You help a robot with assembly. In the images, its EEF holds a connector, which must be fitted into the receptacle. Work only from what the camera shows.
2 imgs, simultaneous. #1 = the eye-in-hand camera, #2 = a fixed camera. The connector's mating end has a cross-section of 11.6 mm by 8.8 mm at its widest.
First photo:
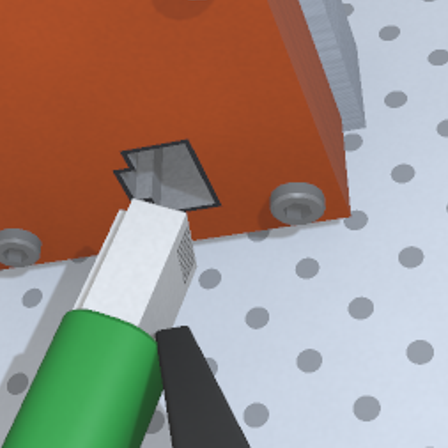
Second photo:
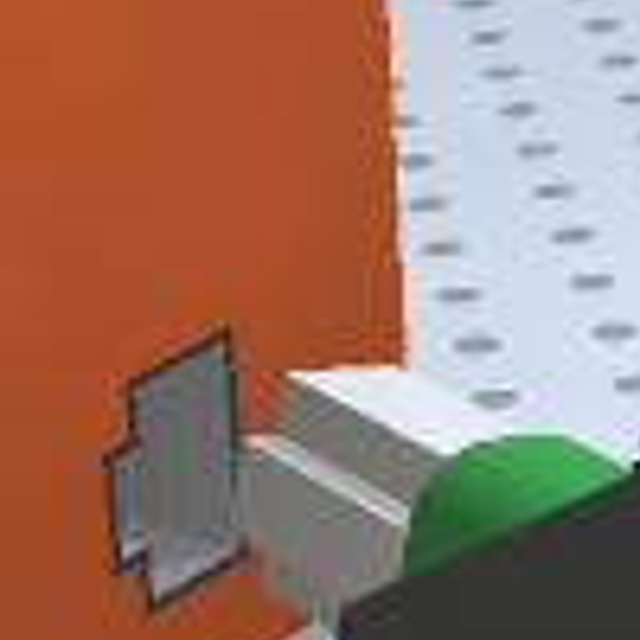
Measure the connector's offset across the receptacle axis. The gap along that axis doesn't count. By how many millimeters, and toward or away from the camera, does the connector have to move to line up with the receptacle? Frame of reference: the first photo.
1.7 mm away from the camera.
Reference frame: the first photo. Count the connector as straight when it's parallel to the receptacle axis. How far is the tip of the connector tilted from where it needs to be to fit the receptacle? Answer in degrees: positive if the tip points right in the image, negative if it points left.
+19°
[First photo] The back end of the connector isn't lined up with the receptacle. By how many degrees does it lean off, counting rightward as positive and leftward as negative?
-19°
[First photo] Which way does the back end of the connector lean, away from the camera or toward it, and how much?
Away from the camera, 6 degrees.
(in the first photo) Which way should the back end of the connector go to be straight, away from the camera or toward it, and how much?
Toward the camera, 6 degrees.
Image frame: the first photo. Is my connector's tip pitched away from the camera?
No.
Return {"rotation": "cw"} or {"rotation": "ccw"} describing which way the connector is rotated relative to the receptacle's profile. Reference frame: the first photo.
{"rotation": "cw"}
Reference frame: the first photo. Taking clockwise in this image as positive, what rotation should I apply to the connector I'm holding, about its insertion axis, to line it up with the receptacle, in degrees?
-12°
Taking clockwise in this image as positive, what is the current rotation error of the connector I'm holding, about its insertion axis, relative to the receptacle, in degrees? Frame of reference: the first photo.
+12°
